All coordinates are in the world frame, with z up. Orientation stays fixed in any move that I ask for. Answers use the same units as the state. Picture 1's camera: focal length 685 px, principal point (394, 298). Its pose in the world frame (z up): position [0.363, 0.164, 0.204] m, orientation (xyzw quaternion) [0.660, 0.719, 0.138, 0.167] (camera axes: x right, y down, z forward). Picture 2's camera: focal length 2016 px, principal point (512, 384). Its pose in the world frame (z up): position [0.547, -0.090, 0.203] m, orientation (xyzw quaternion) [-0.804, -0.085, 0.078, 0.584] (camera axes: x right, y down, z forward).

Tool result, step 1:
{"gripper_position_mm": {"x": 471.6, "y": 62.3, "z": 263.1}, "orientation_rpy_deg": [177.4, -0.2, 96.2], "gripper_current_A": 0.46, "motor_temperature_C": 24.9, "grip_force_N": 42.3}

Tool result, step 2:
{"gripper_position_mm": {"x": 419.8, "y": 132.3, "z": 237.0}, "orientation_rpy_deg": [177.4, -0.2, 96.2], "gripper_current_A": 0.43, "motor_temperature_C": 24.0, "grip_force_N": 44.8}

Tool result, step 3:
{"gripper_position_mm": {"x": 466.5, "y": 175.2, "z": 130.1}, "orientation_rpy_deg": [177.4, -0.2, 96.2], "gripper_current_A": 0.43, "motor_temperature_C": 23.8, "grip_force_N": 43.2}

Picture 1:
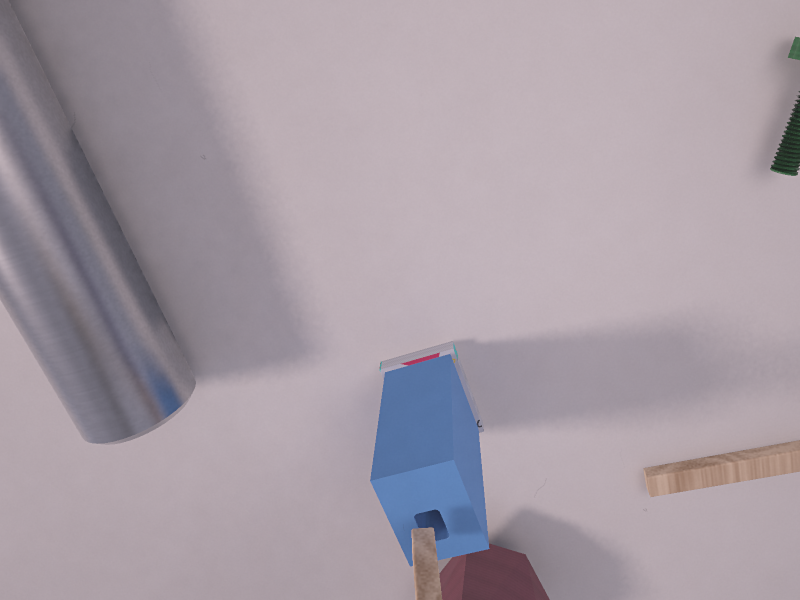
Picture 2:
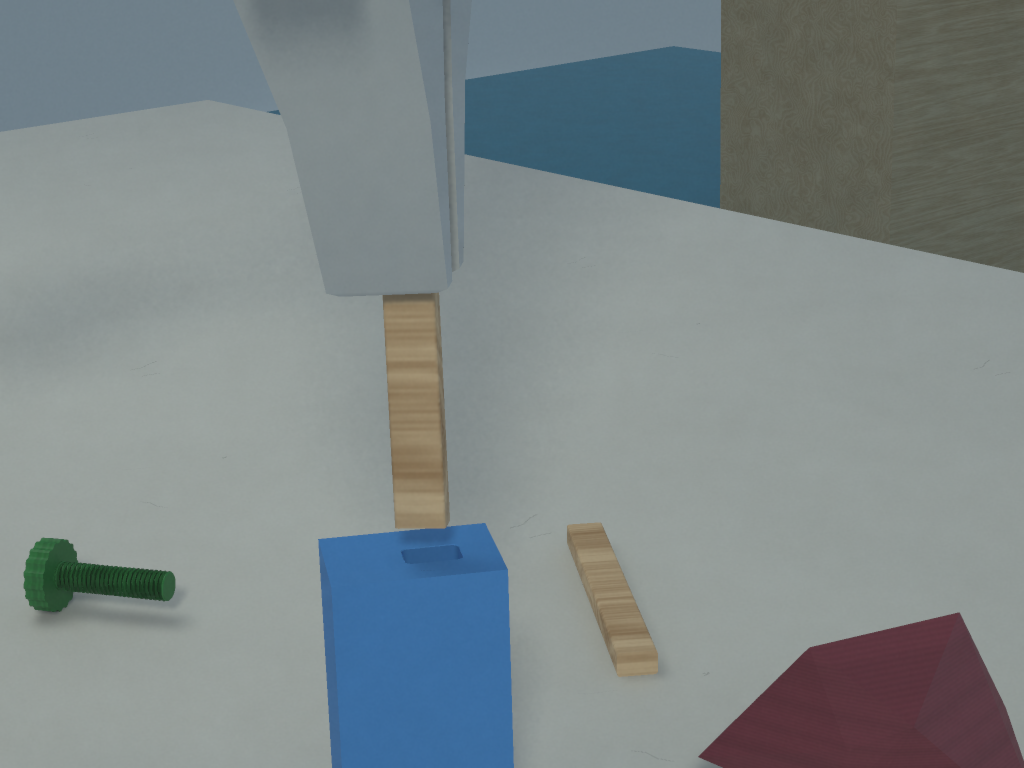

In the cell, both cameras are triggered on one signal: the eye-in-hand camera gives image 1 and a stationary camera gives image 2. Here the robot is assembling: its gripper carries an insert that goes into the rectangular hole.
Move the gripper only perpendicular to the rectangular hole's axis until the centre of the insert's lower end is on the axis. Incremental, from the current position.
{"x": 0.7, "y": 1.9, "z": 0.0}
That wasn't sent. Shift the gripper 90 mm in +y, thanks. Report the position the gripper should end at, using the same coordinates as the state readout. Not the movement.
{"x": 466.5, "y": 265.2, "z": 130.1}
